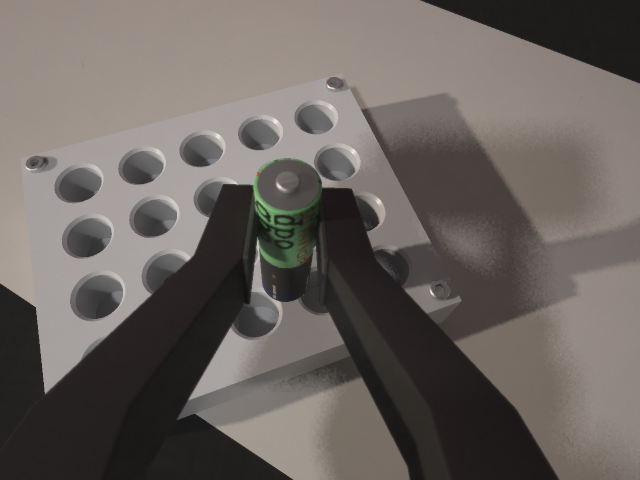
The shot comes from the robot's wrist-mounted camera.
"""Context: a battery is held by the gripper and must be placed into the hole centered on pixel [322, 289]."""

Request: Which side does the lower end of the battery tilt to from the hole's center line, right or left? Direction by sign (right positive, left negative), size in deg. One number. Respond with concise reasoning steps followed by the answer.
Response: Lower end at (285, 280)
50 mm back along its center line: (288, 184)
If it were straight, that would be at (273, 190)
The difference has a component of 14.9 px right
At about 4.85 px/mm, that's 14.9 / 4.85 = 3.1 mm
Its top leans asin(3.1 / 50) = 4° that way, so its lower end points left
So: -4
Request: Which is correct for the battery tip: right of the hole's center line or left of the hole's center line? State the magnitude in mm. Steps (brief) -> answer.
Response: Lower end at (285, 280), hole at (322, 289)
Gap along the axis ≈ 9.3 mm
Pushed straight in, it lands at (287, 291)
Its miss has a component of 35.7 px left
Scale that way ≈ 3.09 px/mm
Offset = 35.7 / 3.09 = 11.6 mm
So: Left, 11.6 mm
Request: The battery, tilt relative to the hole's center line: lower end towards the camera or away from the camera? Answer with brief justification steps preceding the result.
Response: Lower end at (285, 280)
50 mm back along its center line: (288, 184)
If it were straight, that would be at (273, 190)
The difference has a component of 6.5 px away from the camera
At about 4.08 px/mm, that's 6.5 / 4.08 = 1.6 mm
Its top leans asin(1.6 / 50) = 2° that way, so its lower end points towards the camera
So: Towards
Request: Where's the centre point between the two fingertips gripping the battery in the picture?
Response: (287, 208)
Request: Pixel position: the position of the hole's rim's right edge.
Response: (345, 289)
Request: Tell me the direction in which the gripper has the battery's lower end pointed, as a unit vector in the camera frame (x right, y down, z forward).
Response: [-0.07, 0.46, 0.88]
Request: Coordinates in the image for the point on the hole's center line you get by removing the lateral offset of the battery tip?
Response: (323, 279)
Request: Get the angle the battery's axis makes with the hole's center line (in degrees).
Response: 4°
